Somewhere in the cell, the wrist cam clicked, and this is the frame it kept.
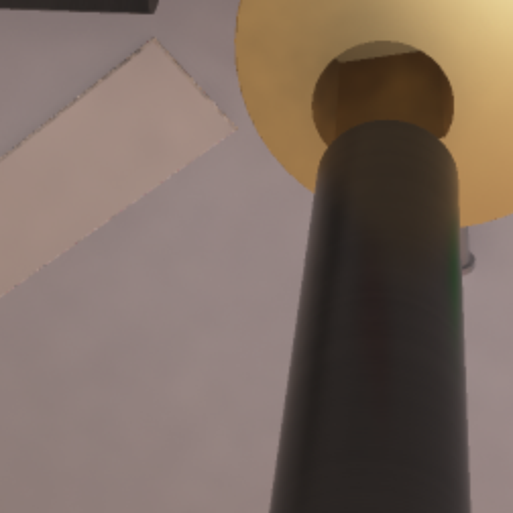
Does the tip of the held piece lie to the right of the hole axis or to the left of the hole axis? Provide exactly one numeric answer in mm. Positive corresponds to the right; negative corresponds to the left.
+0.9
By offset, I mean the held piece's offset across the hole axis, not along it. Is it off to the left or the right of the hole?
right
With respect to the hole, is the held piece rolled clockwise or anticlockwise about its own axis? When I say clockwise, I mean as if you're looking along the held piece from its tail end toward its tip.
clockwise
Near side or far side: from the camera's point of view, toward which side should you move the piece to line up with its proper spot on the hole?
Near side
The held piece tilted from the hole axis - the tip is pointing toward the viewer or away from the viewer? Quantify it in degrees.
0°
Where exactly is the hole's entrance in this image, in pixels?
(382, 108)
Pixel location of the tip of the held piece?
(387, 183)
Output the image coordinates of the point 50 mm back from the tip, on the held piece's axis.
(379, 344)
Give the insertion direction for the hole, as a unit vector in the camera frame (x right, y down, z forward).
[0.02, -0.67, 0.74]
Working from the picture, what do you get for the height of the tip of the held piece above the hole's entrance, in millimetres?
16.1 mm
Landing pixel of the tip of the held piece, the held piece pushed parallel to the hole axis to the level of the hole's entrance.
(387, 142)
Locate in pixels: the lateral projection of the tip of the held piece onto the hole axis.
(382, 148)
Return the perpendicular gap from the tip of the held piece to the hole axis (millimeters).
8.1 mm
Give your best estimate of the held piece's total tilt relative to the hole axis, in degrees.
2°
